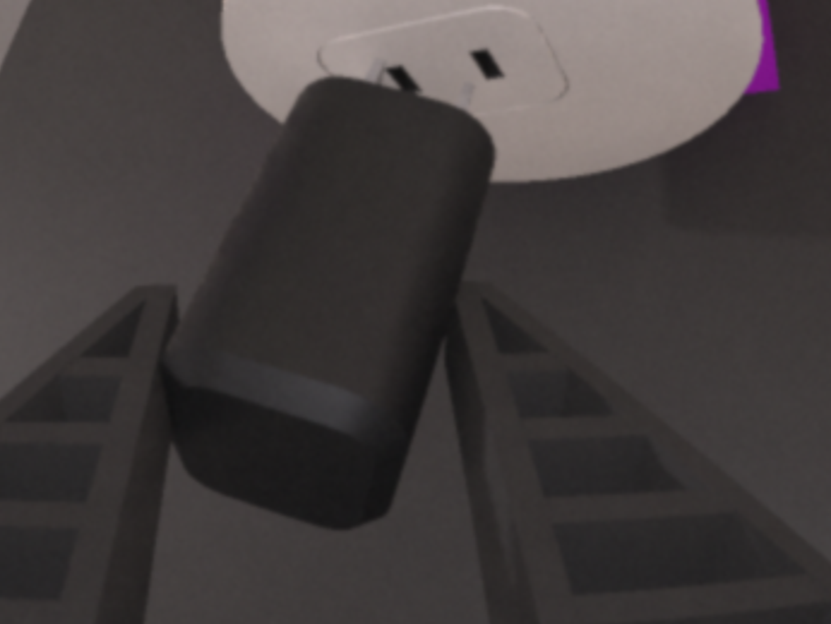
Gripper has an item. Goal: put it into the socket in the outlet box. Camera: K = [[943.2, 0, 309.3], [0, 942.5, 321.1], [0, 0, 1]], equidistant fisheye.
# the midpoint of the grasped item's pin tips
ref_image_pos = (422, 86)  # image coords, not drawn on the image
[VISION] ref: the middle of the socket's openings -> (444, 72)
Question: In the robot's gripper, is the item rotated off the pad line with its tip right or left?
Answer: right
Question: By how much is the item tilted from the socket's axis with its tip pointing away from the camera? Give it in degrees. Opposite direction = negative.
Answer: 19
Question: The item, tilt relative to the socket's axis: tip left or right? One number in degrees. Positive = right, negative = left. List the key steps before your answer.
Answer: Tip at (422, 86)
50 mm back along its center line: (307, 373)
If it were straight, that would be at (402, 443)
The difference has a component of 90.3 px left
At about 8.79 px/mm, that's 90.3 / 8.79 = 10.3 mm
Its rear end leans asin(10.3 / 50) = 12° that way, so its tip points right
So: 12
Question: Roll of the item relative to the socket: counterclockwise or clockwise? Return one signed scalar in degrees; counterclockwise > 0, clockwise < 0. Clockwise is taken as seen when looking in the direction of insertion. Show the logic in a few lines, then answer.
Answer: Across its tip, its midline runs from (373, 72) to (471, 99)
Matched to the socket, that would run from (376, 92) to (469, 79)
So it's rolled about 28° clockwise
So: -28
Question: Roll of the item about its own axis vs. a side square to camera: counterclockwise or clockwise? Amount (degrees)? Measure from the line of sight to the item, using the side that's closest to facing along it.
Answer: 8 degrees counterclockwise
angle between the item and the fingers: 28 degrees
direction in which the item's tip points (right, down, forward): [0.32, -0.77, 0.56]
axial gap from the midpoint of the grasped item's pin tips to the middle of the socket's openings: 2.6 mm
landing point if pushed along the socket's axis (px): (422, 70)
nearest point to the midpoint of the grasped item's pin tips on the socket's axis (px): (444, 87)
